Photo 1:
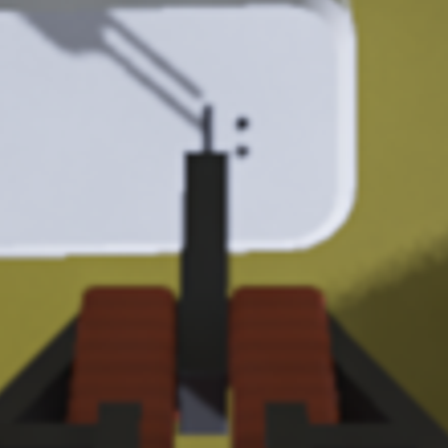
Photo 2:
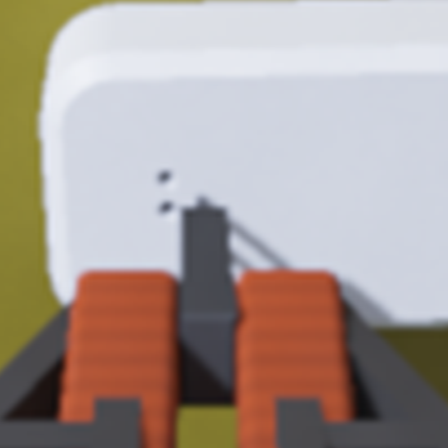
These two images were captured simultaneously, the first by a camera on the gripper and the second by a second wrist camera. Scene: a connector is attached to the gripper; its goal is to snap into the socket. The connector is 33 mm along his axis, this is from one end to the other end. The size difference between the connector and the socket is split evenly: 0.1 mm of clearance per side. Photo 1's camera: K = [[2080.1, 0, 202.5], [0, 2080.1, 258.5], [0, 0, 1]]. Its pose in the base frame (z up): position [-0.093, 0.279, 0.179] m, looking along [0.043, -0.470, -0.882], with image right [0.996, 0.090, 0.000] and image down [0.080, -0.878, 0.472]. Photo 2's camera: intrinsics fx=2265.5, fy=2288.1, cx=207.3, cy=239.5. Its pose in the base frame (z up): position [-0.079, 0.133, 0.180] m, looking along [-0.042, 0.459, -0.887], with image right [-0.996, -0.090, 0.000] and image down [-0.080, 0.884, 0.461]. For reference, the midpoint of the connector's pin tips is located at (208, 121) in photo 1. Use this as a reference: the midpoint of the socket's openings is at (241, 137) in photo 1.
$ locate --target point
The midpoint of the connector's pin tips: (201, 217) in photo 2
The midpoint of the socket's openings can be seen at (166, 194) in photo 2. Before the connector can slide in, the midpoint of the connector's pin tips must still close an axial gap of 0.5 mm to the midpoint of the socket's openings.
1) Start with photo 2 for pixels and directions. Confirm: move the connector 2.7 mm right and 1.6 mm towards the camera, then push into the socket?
No. That move goes the wrong way. Swing the connector's rear end 11.4° away from the camera, pivoting on its tip. Move the connector 2.7 mm left and 1.6 mm towards the camera. Then slide it straight in.
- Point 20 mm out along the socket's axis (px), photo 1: (245, 254)
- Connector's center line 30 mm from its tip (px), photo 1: (202, 375)
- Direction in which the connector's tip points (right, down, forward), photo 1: [0.02, -0.64, 0.77]
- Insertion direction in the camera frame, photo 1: [0.00, -0.47, 0.88]
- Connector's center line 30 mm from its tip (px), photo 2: (208, 346)
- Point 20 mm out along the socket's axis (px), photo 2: (162, 326)
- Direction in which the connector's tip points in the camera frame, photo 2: [-0.02, -0.28, 0.96]
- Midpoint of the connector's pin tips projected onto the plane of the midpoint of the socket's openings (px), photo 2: (201, 214)
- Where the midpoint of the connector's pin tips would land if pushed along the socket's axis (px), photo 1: (208, 118)
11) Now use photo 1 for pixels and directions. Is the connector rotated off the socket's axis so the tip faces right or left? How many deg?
Right, 1.2°
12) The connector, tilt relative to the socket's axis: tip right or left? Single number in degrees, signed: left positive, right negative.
-1.2
